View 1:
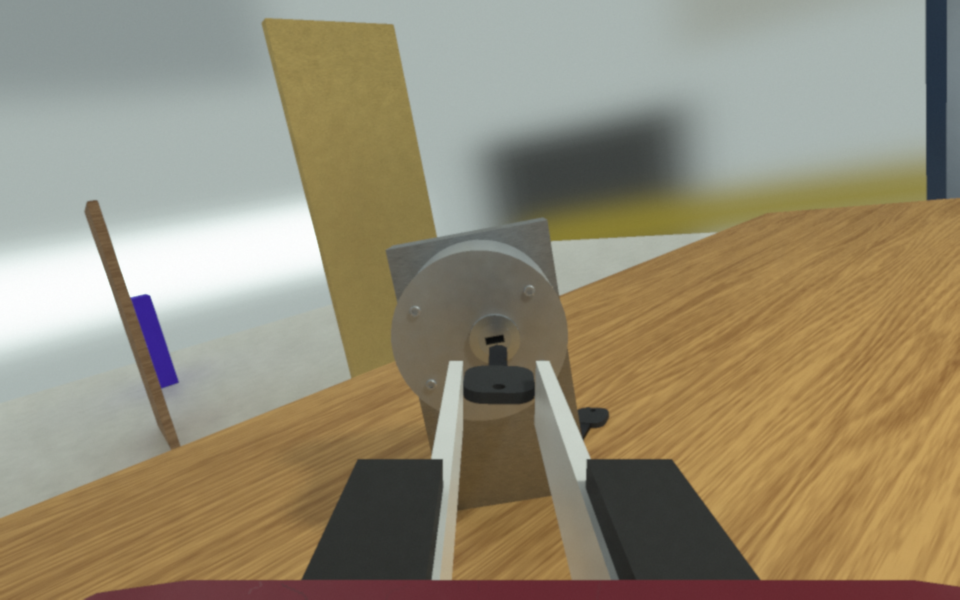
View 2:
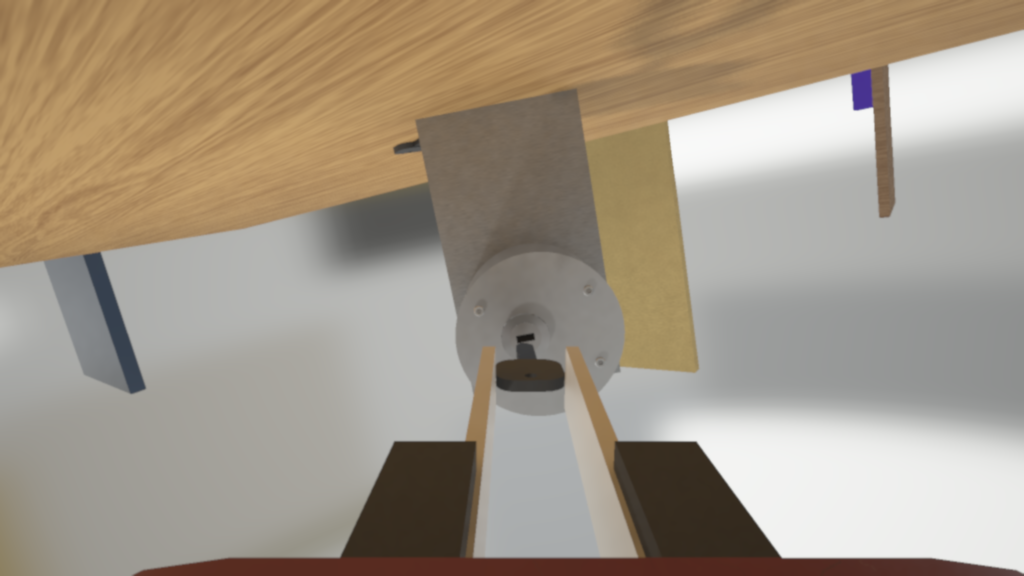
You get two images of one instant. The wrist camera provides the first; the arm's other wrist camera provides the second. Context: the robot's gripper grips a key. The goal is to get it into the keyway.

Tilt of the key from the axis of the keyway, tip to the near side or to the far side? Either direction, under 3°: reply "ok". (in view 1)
ok

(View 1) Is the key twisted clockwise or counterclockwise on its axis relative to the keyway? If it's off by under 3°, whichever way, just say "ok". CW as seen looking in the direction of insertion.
Clockwise

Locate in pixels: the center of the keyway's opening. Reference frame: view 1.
[494, 339]

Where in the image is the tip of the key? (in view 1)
[498, 348]

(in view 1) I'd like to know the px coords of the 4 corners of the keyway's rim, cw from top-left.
[484, 337], [503, 334], [504, 342], [486, 345]

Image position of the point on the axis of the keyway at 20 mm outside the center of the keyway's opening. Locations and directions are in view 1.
[495, 356]

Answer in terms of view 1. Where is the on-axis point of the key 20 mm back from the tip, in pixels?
[498, 367]

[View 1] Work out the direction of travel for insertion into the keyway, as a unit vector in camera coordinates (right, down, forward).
[0.02, -0.21, 0.98]

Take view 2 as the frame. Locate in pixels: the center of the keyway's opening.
[525, 338]

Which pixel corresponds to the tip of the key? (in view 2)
[523, 346]

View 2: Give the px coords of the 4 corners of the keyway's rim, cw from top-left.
[515, 336], [534, 332], [535, 340], [517, 343]

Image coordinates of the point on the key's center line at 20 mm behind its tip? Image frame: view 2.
[526, 361]

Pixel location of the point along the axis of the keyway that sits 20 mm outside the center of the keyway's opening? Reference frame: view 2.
[527, 352]

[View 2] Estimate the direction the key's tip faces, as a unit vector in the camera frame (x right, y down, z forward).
[-0.03, -0.15, 0.99]

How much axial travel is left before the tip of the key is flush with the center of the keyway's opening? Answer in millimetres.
11.0 mm

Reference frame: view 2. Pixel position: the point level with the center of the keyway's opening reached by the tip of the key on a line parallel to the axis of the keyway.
[522, 338]

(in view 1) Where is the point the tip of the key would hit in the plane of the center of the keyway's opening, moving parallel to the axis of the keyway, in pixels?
[498, 339]
